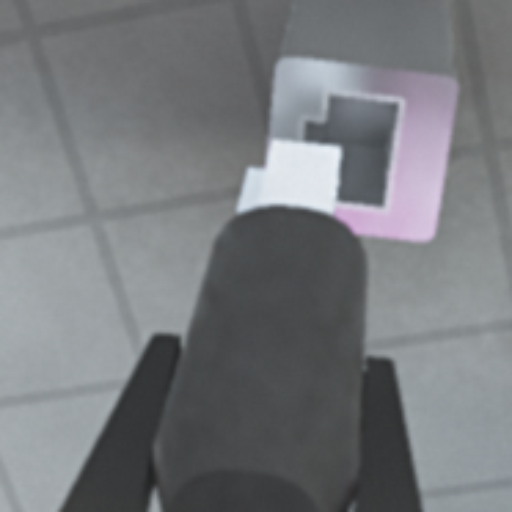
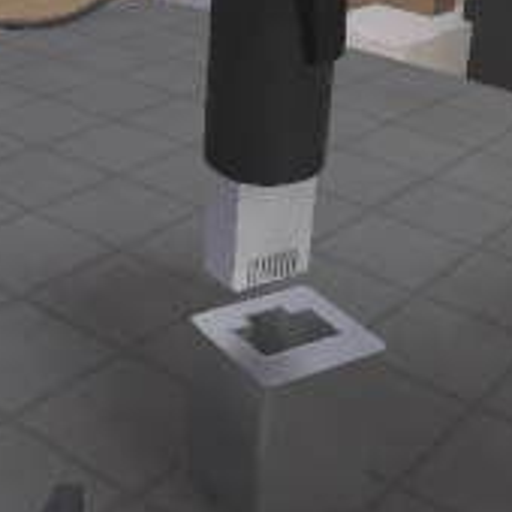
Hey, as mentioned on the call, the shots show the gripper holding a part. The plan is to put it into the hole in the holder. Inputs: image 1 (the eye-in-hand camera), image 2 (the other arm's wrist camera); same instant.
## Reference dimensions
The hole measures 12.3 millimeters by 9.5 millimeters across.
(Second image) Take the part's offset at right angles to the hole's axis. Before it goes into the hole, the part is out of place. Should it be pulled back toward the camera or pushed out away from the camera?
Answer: Pulled back
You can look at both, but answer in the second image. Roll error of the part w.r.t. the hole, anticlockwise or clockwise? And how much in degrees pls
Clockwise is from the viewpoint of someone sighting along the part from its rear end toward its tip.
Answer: Anticlockwise, 1 degree
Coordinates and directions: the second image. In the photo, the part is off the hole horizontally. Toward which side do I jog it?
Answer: The right side
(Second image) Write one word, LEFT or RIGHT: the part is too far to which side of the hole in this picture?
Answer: LEFT
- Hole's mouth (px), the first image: [357, 152]
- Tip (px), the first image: [302, 195]
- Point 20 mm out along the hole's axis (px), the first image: [349, 247]
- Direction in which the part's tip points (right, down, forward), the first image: [0.07, -0.40, 0.91]
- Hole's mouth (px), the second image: [287, 332]
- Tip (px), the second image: [256, 271]
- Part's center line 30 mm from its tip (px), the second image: [272, 46]
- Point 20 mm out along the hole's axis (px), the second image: [300, 191]
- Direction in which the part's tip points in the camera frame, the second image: [-0.06, 0.87, 0.50]
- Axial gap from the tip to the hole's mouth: 7 mm
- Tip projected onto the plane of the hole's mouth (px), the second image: [252, 318]
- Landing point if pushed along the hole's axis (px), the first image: [307, 164]
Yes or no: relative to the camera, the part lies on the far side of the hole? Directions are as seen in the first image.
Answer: Yes
